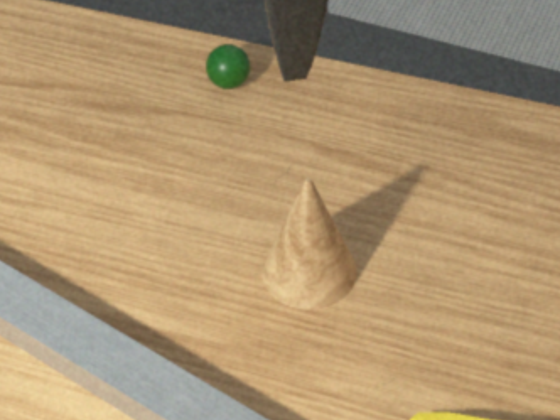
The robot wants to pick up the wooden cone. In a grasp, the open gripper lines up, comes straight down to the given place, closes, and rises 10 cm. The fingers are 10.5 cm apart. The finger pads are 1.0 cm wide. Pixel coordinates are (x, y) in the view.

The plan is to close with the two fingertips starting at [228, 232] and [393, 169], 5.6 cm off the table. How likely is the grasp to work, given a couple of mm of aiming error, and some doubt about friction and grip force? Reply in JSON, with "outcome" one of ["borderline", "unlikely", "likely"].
{"outcome": "likely"}
